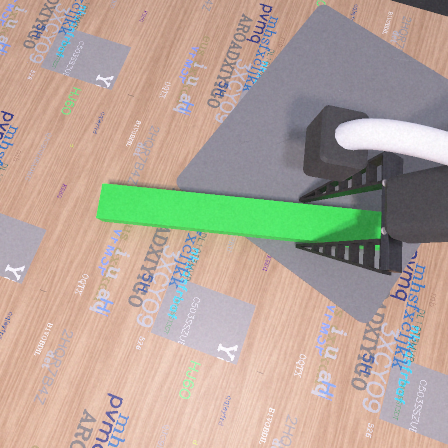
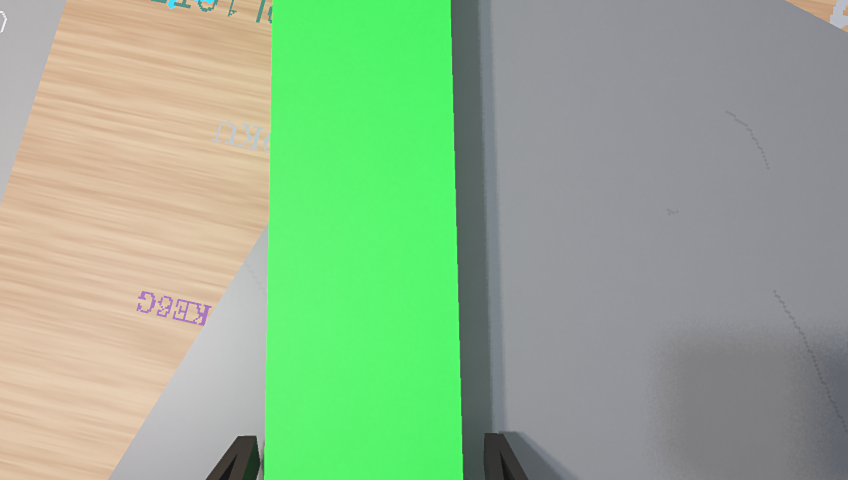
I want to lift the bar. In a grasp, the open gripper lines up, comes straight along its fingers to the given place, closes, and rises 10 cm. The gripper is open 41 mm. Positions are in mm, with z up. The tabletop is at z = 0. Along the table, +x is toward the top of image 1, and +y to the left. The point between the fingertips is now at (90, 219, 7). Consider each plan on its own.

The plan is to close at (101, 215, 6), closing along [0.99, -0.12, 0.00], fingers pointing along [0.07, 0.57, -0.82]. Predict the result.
A finger hits the bar on the way in.

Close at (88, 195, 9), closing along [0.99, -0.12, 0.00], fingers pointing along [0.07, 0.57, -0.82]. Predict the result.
It's held firmly, and lifts cleanly.

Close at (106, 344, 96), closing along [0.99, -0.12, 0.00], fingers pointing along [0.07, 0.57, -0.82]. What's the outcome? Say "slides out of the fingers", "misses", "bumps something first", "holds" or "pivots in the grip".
misses

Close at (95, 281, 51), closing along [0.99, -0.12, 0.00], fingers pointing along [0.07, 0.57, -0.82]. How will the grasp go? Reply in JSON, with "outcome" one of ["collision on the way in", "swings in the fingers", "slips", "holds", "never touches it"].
{"outcome": "never touches it"}

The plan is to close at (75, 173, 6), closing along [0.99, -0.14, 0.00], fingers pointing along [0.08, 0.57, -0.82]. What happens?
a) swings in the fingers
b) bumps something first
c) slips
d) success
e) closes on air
b

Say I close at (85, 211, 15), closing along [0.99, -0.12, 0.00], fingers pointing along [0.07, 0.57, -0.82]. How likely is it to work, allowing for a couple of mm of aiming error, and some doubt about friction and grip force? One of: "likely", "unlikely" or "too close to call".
too close to call
